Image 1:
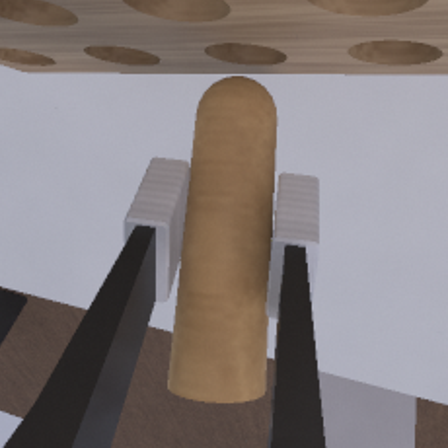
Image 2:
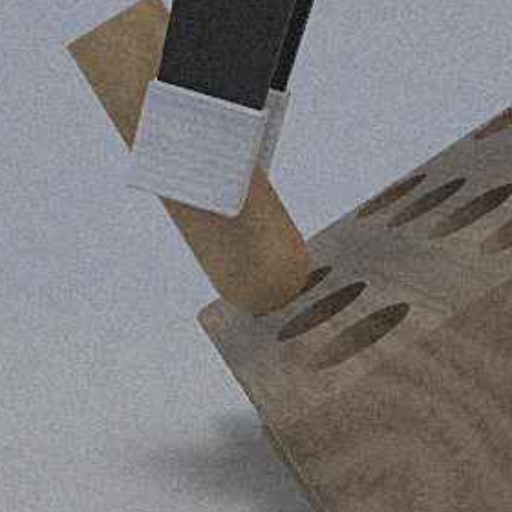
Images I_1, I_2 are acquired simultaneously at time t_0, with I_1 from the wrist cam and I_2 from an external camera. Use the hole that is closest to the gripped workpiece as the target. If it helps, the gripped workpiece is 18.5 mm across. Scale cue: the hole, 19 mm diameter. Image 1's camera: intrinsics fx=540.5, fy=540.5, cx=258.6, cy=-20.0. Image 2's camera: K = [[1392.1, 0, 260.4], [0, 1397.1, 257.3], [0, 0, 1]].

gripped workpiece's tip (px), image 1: (239, 77)
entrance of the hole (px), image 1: (245, 54)
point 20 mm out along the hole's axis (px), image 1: (236, 146)
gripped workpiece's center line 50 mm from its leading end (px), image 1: (220, 328)
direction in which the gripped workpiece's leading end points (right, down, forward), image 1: [0.06, -0.91, 0.41]
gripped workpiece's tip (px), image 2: (284, 304)
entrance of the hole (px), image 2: (321, 311)
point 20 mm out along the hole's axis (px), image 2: (262, 218)
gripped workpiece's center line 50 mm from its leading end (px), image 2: (140, 66)
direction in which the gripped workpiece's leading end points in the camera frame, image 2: [0.51, 0.84, 0.18]
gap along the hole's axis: 4 mm
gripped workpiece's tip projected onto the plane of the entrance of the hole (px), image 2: (296, 323)
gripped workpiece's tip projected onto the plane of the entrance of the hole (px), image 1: (241, 60)
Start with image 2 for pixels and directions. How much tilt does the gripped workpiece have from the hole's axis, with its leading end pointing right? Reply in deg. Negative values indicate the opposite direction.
-1.5
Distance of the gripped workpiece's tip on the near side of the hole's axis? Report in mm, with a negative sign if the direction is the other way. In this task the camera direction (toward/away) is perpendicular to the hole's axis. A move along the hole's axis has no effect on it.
-3
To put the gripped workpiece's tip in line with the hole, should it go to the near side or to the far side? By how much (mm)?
near side, 3 mm
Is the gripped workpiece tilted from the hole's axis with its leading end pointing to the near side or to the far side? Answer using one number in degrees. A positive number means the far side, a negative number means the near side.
2.1
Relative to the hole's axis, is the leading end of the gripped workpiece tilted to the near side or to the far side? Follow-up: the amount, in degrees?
far side, 2.1 degrees
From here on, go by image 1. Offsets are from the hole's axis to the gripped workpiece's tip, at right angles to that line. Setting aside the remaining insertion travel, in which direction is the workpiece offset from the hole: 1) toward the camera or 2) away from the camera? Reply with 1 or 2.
2
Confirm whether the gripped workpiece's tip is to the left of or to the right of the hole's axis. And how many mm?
left, 1 mm
